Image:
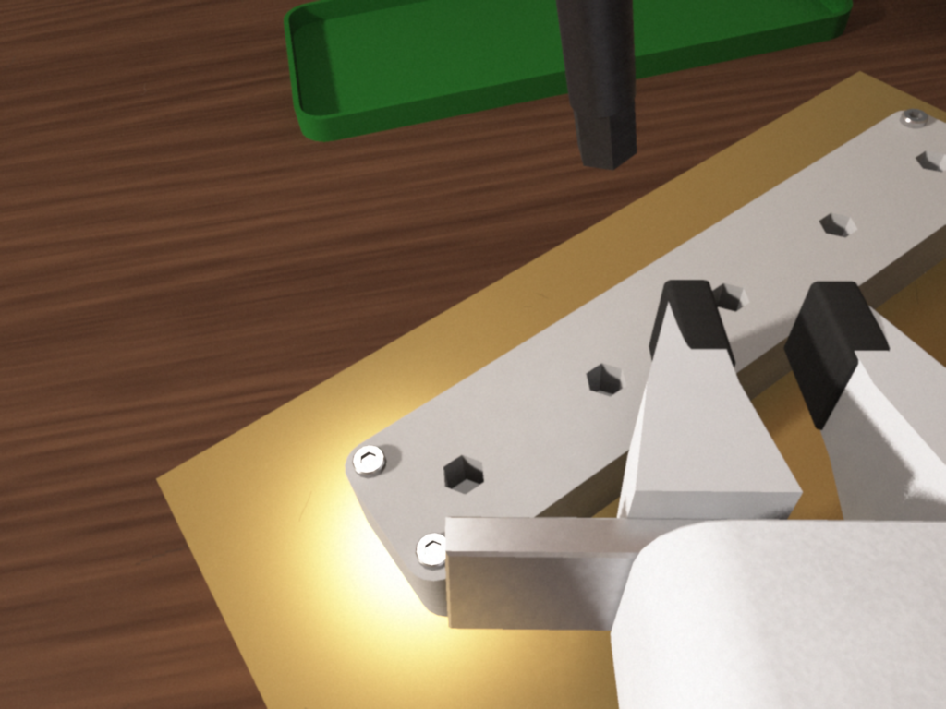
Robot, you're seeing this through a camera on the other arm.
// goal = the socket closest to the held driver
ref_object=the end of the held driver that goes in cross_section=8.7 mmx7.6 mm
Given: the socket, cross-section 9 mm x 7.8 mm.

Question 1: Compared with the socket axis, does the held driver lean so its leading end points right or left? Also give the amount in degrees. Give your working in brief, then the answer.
Leading end at [607, 151]
20 mm back along its center line: [596, 27]
If it were straight, that would be at [617, 15]
The difference has a component of 19.3 px left
At about 8.38 px/mm, that's 19.3 / 8.38 = 2.3 mm
Its rear end leans asin(2.3 / 20) = 7° that way, so its leading end points right
Final answer: Right, 7°
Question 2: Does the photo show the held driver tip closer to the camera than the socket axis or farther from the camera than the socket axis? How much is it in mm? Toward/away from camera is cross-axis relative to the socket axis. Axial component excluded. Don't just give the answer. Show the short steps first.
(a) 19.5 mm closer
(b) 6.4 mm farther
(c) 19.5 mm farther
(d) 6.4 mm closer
Leading end at [607, 151], socket at [606, 379]
Gap along the axis ≈ 63.9 mm
Pushed straight in, it lands at [589, 402]
Its miss has a component of 24.6 px closer to the camera
Scale that way ≈ 3.85 px/mm
Offset = 24.6 / 3.85 = 6.4 mm
Final answer: d
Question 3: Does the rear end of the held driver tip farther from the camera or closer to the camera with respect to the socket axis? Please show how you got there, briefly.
If it were straight, the held driver would be seen about 53° from end-on
It's seen about 47° from end-on
Its rear end leans 53 - 47 = 6° closer to the camera, so its leading end points farther from the camera
Final answer: Closer
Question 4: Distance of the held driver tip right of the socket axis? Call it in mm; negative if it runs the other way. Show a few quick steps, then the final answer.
Leading end at [607, 151], socket at [606, 379]
Gap along the axis ≈ 63.9 mm
Pushed straight in, it lands at [589, 402]
Its miss has a component of 14.9 px left
Scale that way ≈ 4.77 px/mm
Offset = 14.9 / 4.77 = 3.1 mm
Final answer: -3.1
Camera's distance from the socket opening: 16.2 cm
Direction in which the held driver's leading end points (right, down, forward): [0.21, 0.52, 0.83]
